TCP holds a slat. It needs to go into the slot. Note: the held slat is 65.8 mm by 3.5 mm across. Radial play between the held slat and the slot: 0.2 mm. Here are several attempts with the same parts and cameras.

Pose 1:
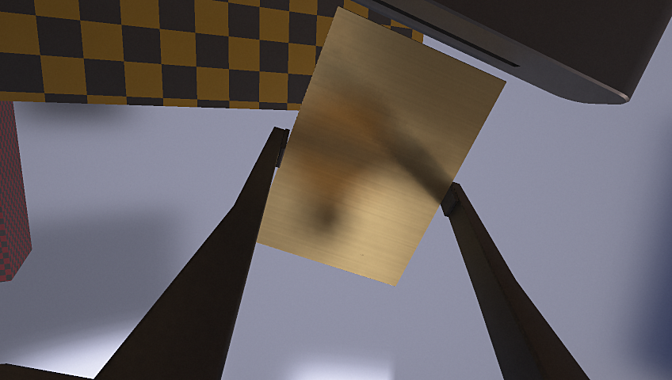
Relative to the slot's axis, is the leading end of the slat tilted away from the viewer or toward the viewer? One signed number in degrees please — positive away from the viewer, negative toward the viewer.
-10
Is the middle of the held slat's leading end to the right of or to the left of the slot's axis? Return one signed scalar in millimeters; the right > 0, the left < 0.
-0.4
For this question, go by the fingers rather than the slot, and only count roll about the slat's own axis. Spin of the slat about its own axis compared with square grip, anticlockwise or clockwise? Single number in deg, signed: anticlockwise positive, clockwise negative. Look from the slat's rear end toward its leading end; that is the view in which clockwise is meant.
1
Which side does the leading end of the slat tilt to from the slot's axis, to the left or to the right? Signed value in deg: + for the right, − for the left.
3
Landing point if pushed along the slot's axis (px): (429, 34)
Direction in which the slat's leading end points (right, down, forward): [0.38, -0.86, -0.33]
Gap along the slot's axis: 3.8 mm

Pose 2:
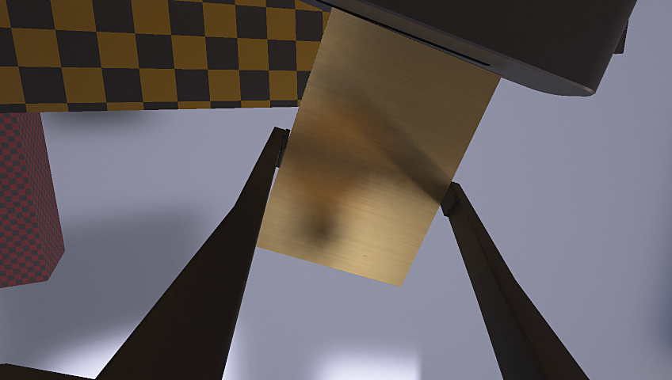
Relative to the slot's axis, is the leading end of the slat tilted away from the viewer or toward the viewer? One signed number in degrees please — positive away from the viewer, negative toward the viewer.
-6
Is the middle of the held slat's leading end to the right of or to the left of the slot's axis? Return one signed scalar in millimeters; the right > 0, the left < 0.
5.4
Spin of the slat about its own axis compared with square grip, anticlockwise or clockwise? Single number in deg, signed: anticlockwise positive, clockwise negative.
0
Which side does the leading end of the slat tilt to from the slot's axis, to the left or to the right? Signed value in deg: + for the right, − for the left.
3
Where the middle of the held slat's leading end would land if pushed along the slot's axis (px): (420, 39)
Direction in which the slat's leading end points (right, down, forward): [0.34, -0.89, -0.30]
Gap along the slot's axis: 1.0 mm

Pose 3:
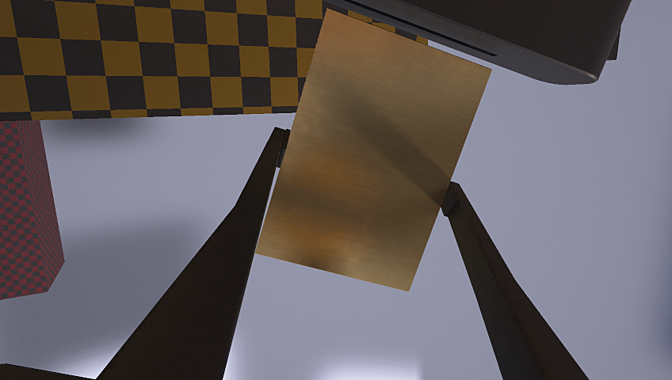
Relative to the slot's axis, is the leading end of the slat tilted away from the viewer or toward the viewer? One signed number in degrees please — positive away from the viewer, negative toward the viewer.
0
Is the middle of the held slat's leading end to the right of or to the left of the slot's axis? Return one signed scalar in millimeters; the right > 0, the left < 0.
0.0
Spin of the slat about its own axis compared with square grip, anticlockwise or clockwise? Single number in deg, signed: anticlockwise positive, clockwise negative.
0
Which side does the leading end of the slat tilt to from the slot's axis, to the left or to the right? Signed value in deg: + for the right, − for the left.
0
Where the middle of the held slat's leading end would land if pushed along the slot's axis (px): (416, 26)
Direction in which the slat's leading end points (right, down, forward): [0.30, -0.94, -0.17]
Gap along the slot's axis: 5.2 mm

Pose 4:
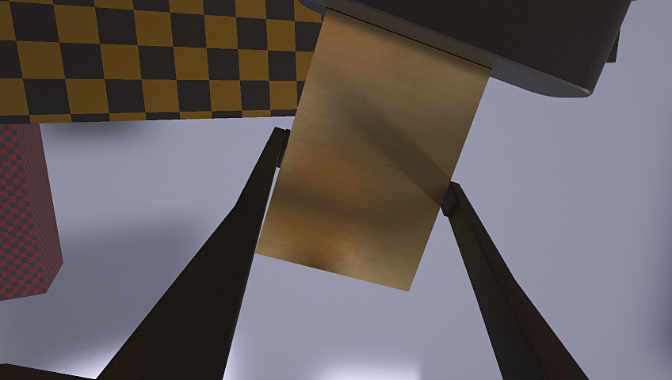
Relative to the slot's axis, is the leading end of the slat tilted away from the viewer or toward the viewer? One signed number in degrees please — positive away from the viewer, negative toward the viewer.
0
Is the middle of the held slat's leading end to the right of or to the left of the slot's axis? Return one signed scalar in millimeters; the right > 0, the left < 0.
0.0
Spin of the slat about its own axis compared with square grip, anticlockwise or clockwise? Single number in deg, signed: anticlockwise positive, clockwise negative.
0
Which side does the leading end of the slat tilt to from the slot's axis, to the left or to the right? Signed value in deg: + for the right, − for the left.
0
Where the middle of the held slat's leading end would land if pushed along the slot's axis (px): (411, 39)
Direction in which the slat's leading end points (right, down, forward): [0.30, -0.94, -0.17]
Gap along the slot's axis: 0.1 mm
